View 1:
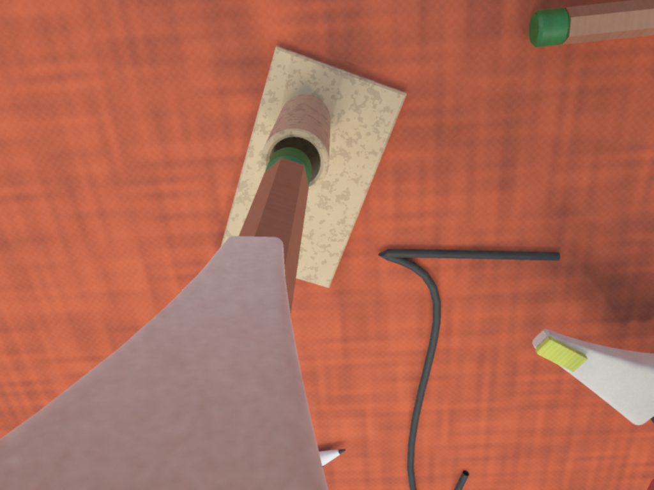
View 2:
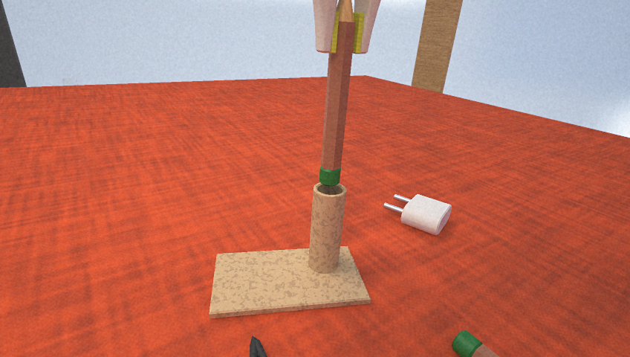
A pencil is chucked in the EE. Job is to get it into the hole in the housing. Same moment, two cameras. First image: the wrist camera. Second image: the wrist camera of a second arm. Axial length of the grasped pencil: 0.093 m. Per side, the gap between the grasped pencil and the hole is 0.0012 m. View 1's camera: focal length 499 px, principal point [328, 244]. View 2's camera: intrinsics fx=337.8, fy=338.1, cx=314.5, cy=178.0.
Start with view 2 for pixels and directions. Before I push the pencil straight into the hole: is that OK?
Yes. It's lined up and straight, so push it straight in.
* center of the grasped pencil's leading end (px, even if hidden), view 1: [290, 167]
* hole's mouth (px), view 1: [294, 162]
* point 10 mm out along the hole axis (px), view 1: [291, 175]
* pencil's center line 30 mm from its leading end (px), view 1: [277, 214]
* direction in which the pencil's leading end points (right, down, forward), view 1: [0.01, -0.44, 0.90]
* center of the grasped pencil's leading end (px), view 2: [329, 182]
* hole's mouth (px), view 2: [330, 188]
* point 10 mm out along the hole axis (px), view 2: [331, 170]
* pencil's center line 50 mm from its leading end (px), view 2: [337, 84]
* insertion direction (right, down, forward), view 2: [-0.06, 0.91, 0.42]
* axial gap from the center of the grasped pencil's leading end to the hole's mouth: 3.0 mm
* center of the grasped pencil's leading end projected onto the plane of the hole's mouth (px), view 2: [328, 187]
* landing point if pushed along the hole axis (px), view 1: [291, 163]
